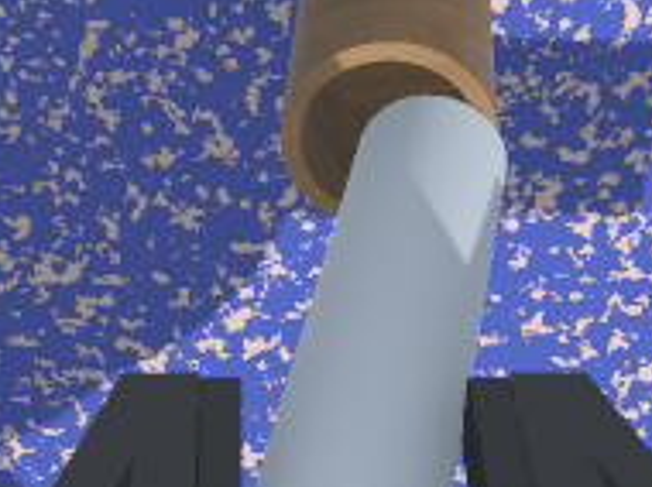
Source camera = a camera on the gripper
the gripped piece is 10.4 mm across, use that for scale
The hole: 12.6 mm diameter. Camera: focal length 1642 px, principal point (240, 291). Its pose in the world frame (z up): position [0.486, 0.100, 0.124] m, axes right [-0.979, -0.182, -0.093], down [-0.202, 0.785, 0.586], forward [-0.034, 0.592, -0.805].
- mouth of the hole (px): (388, 140)
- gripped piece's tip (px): (431, 159)
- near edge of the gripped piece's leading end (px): (433, 95)
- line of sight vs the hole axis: 30.7°
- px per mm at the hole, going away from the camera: 12.3

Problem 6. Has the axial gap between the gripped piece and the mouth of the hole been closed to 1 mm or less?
yes
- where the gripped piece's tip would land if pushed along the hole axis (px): (431, 154)

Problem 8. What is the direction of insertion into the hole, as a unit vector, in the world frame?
[0.00, 0.00, -1.00]

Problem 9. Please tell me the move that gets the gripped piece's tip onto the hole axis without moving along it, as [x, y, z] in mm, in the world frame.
[3.2, -0.4, 0.0]

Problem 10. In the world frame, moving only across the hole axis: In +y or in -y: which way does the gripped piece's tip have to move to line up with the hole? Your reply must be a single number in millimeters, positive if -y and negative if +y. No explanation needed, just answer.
0.4

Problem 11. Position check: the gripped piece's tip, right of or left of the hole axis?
right

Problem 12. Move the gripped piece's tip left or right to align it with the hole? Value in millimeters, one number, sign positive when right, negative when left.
-3.0

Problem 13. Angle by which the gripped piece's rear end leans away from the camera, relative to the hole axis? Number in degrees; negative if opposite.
0.7

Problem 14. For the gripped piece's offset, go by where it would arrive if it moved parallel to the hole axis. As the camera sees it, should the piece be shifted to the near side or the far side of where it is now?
the near side

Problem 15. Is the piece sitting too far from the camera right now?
Yes

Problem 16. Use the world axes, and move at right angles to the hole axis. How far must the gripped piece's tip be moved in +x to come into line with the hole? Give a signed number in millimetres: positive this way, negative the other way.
3.2

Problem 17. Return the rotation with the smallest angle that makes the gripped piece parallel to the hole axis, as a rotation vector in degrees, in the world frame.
[2, -7, 0]
